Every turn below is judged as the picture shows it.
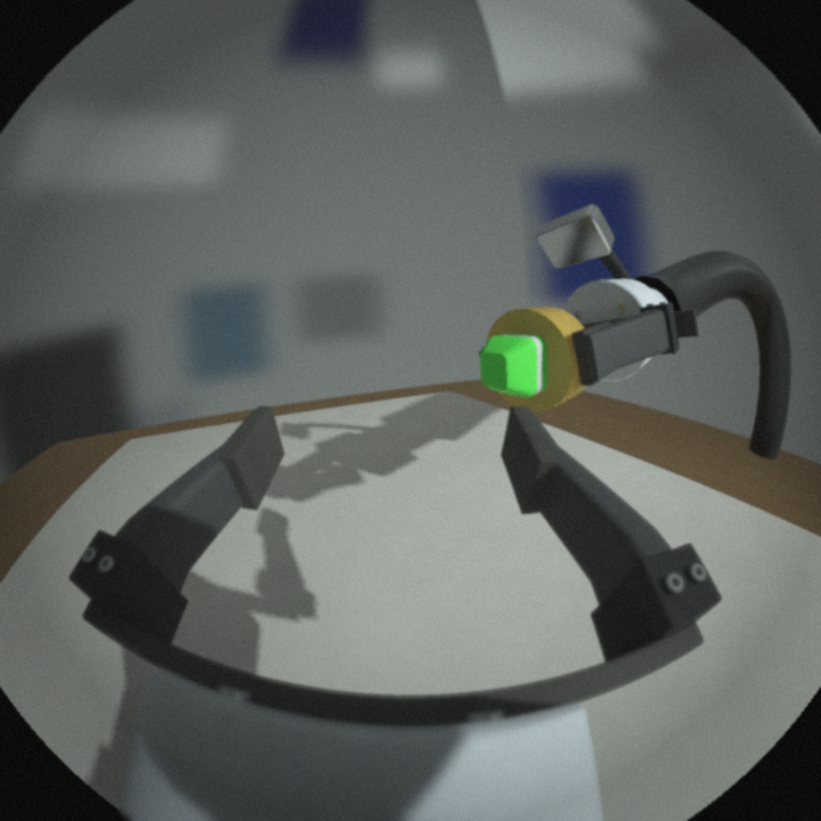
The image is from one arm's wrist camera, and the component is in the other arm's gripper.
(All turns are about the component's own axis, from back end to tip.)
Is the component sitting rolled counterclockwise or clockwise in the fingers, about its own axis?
clockwise

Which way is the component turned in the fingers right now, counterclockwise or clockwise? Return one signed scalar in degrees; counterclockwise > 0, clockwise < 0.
-11
